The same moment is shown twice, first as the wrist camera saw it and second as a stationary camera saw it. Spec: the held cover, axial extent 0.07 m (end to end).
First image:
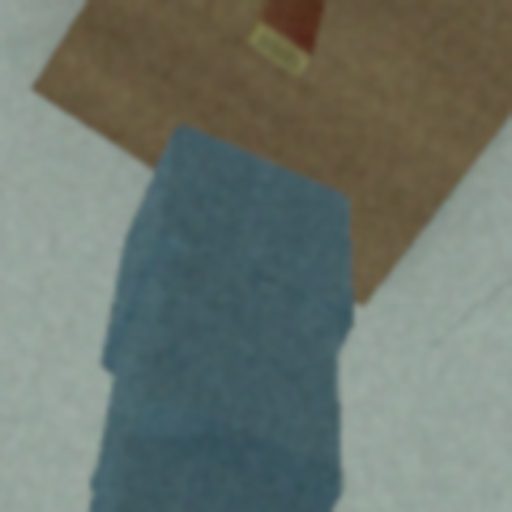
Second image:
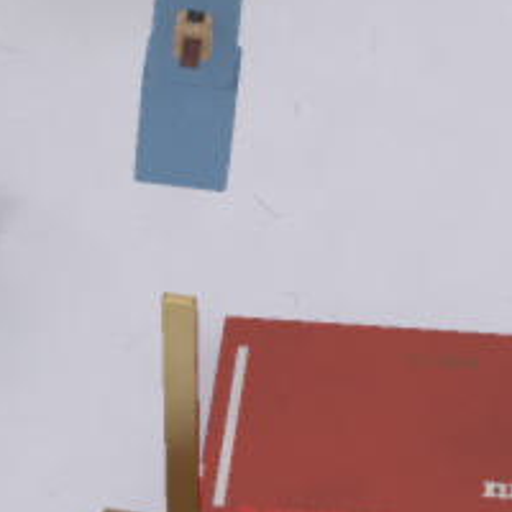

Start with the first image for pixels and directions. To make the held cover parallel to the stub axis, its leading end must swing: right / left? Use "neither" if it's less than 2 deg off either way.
right

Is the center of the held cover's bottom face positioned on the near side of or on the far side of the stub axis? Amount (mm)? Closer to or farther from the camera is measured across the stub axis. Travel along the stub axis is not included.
far side, 4.3 mm

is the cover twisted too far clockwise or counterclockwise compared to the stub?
counterclockwise

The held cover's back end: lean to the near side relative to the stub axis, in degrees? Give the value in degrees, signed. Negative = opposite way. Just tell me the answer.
-1
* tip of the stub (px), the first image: (278, 51)
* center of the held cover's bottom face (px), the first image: (236, 220)
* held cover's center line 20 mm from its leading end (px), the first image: (226, 345)
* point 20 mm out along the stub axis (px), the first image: (255, 124)
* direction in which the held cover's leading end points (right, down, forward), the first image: [-0.03, -0.52, 0.86]
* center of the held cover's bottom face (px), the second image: (182, 165)
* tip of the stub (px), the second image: (179, 296)
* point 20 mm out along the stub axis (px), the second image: (177, 197)
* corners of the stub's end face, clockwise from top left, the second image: (167, 292), (193, 296), (191, 300), (165, 296)
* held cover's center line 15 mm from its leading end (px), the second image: (190, 87)
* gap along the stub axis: 29.3 mm
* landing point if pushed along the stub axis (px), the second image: (185, 313)
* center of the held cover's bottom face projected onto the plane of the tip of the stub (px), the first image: (272, 99)

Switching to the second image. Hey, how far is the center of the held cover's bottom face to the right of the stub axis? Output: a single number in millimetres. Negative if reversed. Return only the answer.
0.9
